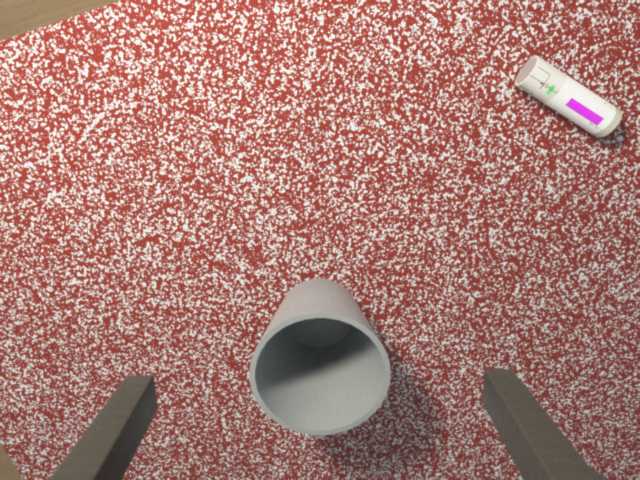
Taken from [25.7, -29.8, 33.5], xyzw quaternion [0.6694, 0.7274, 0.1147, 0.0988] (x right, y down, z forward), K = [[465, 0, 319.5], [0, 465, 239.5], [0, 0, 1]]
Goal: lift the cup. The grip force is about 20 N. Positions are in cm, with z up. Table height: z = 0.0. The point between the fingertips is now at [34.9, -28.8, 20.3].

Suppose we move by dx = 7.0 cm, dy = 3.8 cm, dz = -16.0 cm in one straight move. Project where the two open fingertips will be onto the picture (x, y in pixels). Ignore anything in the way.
[286, 341] and [439, 339]

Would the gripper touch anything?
Yes.
